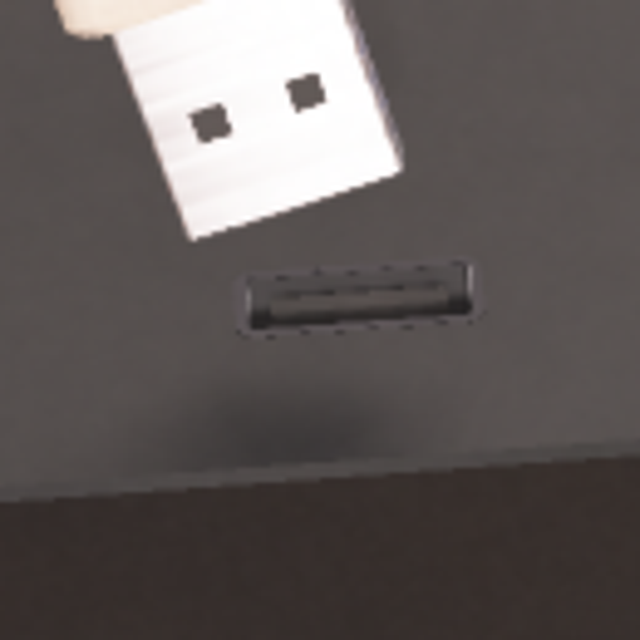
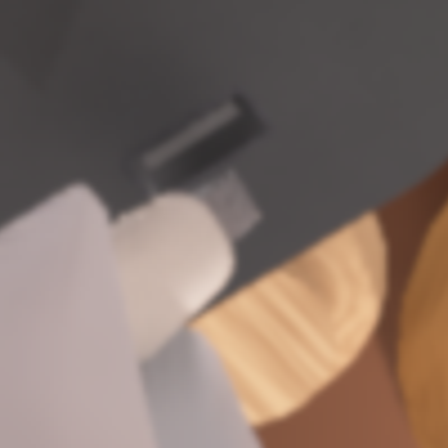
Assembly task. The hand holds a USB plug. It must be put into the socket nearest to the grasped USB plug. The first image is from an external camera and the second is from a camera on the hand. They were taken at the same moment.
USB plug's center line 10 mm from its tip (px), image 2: [149, 259]
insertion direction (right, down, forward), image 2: [-0.03, -0.44, 0.90]
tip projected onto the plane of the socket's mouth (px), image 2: [184, 179]

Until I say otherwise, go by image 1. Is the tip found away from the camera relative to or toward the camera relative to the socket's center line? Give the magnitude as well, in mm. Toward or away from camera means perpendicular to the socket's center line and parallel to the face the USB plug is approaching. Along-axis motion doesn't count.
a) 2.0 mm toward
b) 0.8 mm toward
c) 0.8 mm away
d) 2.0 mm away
a
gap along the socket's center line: 8.0 mm
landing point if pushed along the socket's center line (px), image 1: [310, 323]

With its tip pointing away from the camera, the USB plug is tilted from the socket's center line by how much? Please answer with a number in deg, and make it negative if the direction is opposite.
-22

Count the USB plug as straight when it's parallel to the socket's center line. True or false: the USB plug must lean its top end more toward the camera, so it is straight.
True
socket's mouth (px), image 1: [359, 297]
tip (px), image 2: [191, 222]

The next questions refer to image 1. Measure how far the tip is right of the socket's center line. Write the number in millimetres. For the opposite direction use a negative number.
-2.7

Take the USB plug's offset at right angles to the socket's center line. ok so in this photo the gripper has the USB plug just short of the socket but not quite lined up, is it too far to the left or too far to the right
too far to the left
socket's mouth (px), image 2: [197, 147]
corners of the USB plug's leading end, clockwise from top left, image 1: [194, 224], [406, 154], [404, 174], [189, 245]
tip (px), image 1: [298, 199]
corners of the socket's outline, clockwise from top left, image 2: [125, 163], [240, 90], [269, 130], [155, 202]
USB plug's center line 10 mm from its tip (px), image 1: [232, 21]

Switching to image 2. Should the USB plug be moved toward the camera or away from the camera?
toward the camera

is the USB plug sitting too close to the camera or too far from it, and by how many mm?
too far from the camera, 3.0 mm

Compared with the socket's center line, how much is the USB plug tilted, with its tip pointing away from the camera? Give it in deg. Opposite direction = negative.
13
